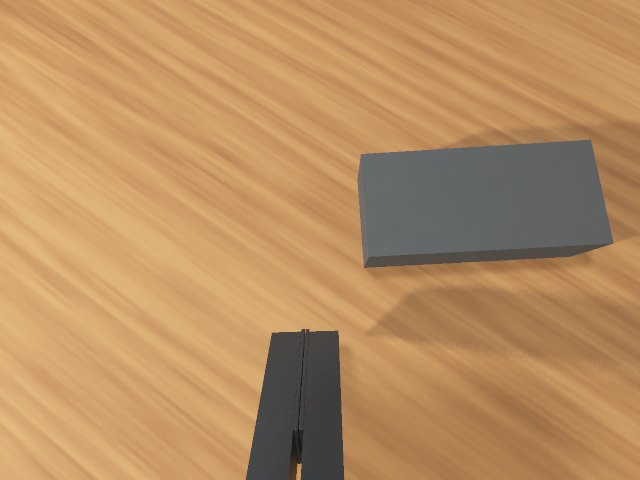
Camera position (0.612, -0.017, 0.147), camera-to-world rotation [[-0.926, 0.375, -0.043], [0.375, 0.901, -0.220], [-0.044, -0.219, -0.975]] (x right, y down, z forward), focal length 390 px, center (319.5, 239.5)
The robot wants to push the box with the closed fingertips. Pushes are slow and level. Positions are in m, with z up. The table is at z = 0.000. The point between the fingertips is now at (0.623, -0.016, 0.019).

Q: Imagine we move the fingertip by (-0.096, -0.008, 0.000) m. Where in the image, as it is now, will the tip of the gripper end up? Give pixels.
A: (565, 211)

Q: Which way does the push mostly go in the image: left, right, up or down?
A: right

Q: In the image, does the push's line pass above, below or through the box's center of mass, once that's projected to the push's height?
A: Below it

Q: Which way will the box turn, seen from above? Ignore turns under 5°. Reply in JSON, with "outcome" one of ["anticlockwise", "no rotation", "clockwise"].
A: {"outcome": "anticlockwise"}

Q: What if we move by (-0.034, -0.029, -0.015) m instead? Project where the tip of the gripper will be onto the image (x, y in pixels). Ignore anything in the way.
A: (364, 235)

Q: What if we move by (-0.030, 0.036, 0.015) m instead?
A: (457, 435)

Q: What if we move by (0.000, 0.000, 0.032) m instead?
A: (296, 350)

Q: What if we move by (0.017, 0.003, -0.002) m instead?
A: (261, 374)
